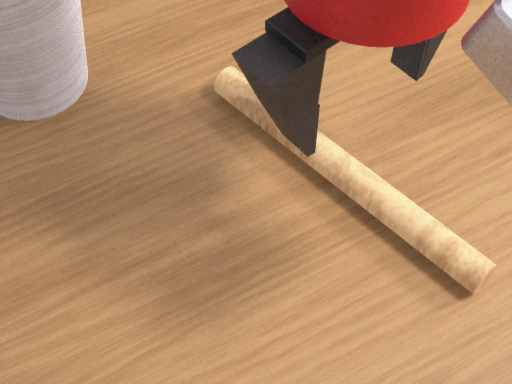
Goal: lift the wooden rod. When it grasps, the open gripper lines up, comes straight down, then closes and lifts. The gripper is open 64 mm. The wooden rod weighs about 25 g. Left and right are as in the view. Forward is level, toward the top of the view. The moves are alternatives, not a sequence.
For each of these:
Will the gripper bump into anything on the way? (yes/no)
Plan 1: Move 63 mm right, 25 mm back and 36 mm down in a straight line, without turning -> no
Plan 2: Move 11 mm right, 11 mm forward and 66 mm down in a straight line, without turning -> yes
